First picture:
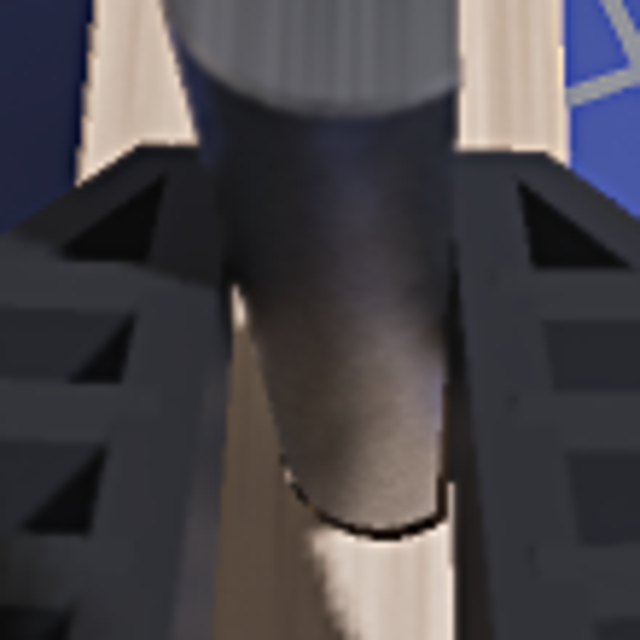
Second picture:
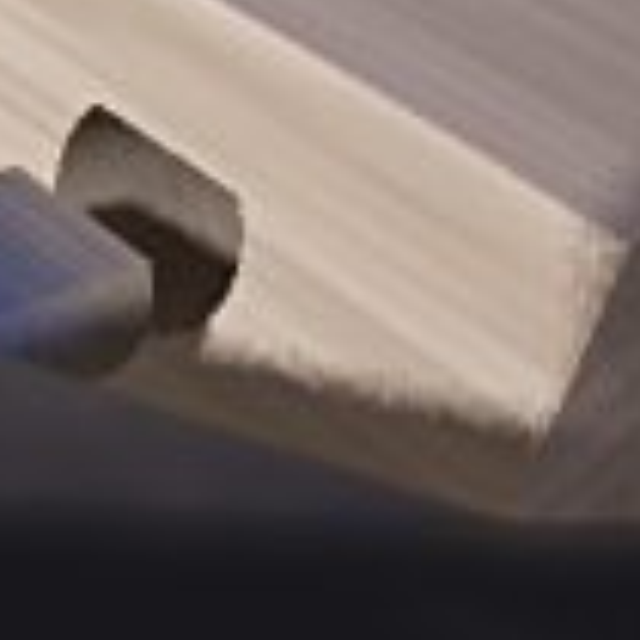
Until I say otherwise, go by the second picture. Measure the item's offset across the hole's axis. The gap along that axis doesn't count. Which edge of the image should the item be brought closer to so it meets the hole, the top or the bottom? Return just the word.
top
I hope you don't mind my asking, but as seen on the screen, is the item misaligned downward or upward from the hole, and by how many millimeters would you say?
Downward, 1 mm
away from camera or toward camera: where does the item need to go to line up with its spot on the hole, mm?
away from camera, 1 mm
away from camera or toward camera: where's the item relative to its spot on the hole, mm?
toward camera, 1 mm
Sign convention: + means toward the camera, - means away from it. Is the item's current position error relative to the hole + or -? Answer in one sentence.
The error is +.
